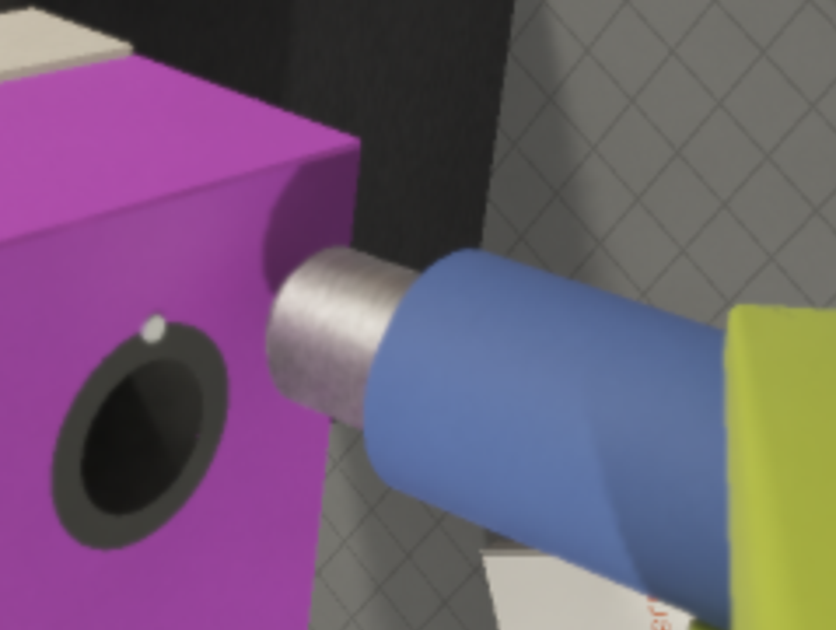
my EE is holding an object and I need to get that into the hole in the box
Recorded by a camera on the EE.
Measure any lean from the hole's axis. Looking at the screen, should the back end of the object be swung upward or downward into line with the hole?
downward
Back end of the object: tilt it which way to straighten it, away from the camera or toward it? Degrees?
Away from the camera, 2°
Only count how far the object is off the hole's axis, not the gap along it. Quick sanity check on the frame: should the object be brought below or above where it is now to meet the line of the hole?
Below
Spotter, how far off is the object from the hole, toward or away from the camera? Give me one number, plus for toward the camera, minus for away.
-6.0 mm
